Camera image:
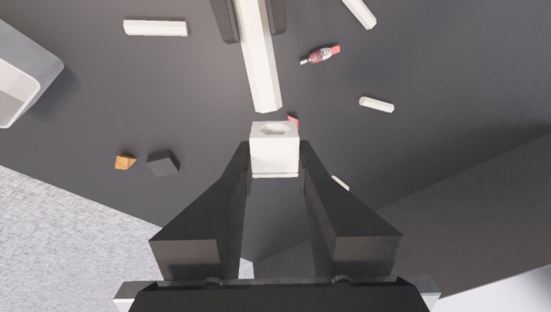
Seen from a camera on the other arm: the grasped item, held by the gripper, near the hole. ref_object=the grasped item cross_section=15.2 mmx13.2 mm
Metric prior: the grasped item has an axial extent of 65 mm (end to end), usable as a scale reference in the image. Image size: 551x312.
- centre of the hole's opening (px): (274,128)
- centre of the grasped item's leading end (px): (269,108)
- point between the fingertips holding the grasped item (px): (255,38)
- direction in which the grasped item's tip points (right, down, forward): [0.17, 0.89, 0.42]
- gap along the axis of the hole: 12.4 mm
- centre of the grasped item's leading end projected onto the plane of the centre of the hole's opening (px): (269,129)
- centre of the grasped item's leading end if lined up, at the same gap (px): (273,108)
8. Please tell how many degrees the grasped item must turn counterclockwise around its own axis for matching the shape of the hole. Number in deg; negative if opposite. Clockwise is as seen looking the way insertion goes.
-4
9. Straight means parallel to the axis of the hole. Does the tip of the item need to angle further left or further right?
Further left
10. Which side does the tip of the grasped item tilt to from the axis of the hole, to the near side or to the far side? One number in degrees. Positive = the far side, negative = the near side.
-5
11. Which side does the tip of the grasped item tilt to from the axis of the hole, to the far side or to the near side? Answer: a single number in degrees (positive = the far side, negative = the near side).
-5
